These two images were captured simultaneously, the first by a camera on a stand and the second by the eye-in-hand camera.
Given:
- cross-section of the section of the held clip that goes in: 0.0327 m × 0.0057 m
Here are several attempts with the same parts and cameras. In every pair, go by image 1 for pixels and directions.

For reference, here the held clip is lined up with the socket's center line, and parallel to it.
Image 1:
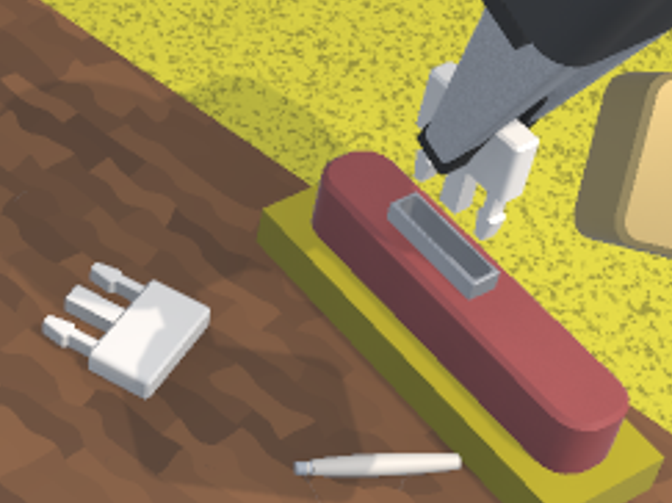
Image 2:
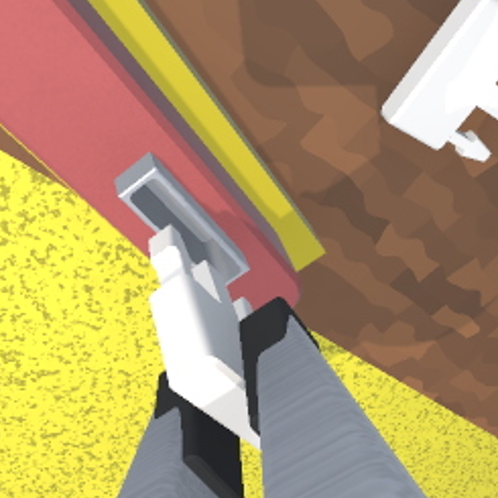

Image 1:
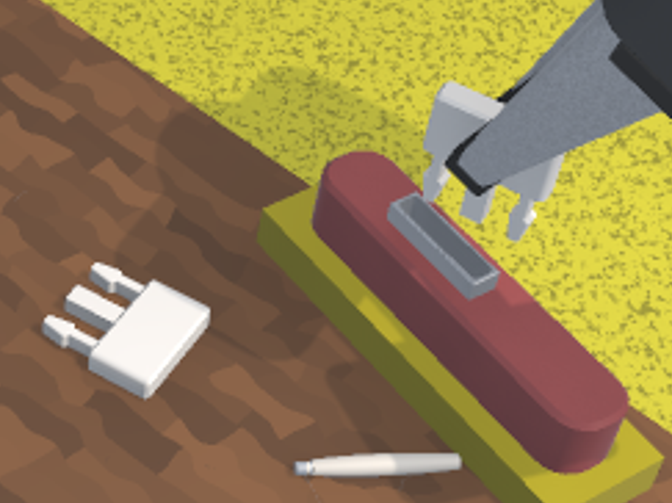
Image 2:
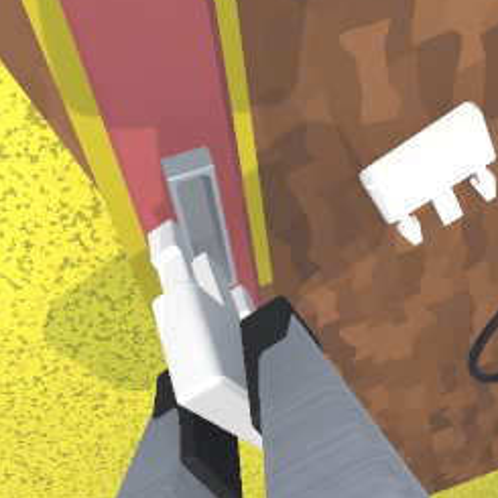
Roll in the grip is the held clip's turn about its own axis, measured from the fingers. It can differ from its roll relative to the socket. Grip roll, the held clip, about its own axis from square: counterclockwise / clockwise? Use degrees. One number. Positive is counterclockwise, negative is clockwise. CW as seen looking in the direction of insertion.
0
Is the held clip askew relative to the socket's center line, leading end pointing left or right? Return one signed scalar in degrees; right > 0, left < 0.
+1
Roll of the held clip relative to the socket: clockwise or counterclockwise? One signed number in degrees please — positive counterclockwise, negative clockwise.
+24
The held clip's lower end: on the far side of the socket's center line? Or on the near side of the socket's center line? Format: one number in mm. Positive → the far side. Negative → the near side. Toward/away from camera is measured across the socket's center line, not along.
-0.5
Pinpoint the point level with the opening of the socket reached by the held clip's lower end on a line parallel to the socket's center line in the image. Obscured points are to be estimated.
(464, 243)

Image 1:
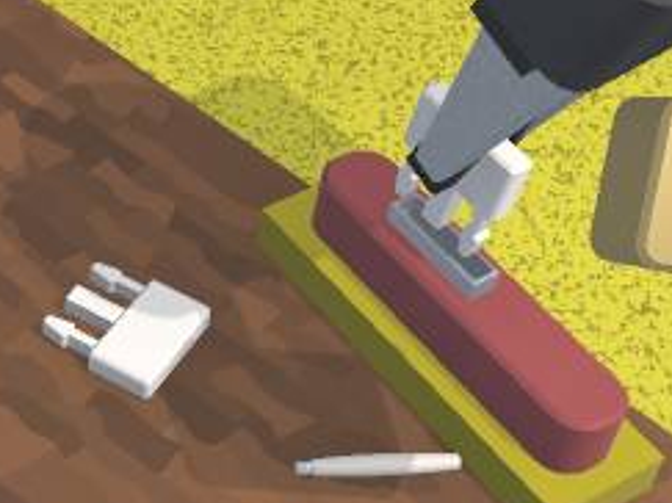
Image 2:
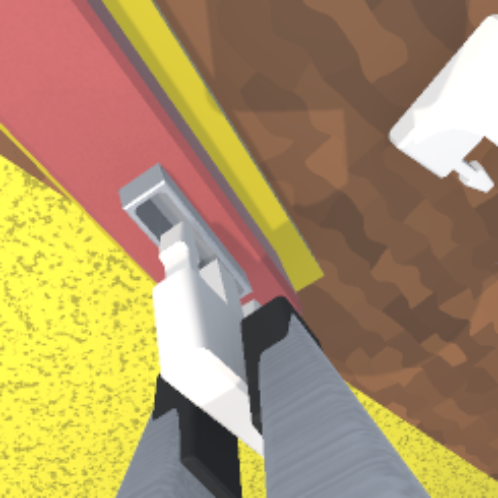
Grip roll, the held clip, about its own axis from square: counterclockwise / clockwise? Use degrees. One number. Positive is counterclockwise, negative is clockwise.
0
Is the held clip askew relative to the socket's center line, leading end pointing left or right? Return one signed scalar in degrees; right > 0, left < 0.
-6
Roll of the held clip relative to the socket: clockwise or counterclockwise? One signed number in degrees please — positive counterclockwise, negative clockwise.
+4
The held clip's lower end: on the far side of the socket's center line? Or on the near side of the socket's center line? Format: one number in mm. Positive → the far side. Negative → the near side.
+0.8
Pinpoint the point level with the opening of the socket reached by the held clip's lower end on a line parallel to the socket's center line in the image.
(432, 231)
